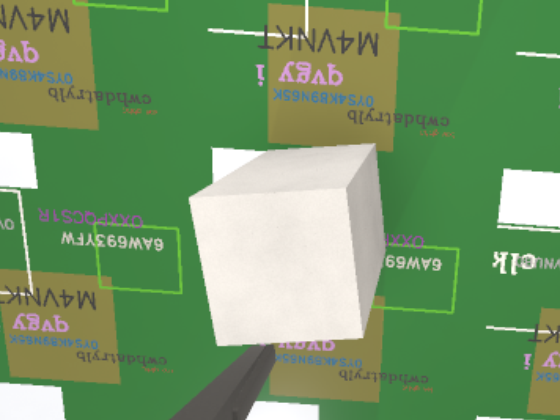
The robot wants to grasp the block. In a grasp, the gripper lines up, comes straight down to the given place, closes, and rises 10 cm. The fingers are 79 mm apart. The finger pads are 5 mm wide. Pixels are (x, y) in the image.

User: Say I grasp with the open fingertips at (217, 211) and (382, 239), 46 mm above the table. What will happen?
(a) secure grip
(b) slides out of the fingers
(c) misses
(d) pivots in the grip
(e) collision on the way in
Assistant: a
